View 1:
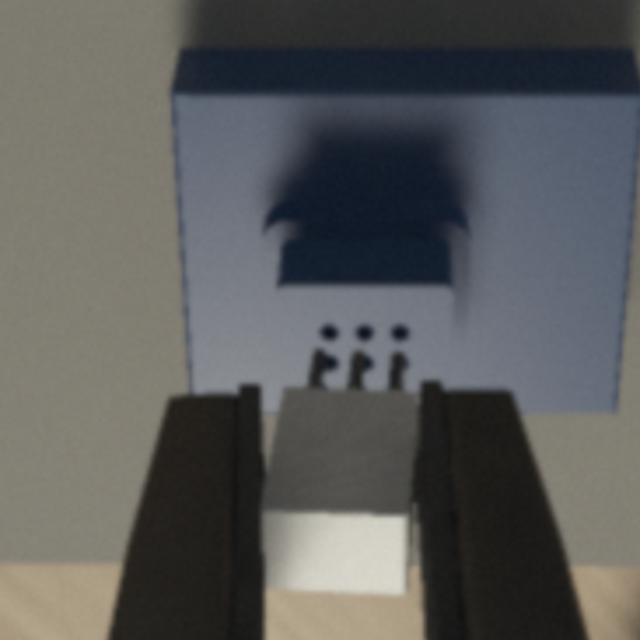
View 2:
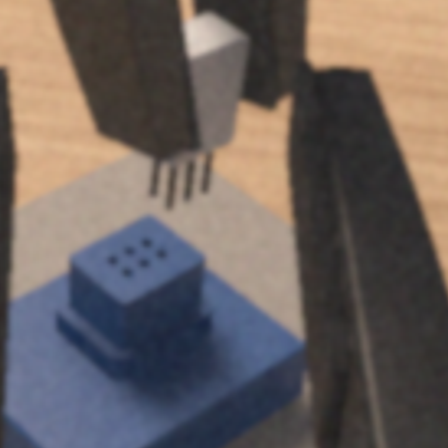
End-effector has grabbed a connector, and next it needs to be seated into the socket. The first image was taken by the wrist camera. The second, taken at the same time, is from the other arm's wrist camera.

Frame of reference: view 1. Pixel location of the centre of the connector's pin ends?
(359, 372)

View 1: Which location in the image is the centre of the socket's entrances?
(364, 348)

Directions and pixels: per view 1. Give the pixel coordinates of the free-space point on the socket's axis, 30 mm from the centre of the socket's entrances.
(360, 527)

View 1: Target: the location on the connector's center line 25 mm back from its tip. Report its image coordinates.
(336, 539)

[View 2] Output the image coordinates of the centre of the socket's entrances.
(137, 257)

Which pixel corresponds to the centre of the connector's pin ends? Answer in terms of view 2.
(179, 193)

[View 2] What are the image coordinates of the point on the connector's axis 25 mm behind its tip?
(197, 46)

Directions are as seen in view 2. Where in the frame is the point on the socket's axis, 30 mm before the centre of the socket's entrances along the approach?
(146, 98)

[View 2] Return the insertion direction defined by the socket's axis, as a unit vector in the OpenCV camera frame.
[-0.05, 0.81, 0.59]

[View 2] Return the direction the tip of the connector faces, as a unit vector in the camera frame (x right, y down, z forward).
[-0.10, 0.82, 0.56]

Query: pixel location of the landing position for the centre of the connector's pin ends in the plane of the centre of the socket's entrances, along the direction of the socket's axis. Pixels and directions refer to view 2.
(172, 283)

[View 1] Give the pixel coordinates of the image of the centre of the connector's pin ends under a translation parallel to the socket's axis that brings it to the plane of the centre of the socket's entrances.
(361, 278)

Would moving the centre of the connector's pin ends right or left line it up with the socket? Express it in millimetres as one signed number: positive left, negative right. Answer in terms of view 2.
5.7

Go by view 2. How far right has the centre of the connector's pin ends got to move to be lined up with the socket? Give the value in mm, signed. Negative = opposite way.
-5.7

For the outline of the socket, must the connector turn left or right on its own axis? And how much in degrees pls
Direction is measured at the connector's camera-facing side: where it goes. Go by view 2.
0 deg

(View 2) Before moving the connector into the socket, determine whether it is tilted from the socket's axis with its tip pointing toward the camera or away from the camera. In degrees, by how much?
Toward, 2 deg

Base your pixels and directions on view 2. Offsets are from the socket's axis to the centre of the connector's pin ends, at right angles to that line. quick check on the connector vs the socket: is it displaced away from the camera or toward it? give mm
toward the camera, 5.5 mm

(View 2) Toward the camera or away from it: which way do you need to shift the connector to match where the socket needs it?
Away

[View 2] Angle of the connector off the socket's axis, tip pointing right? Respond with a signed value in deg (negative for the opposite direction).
-3
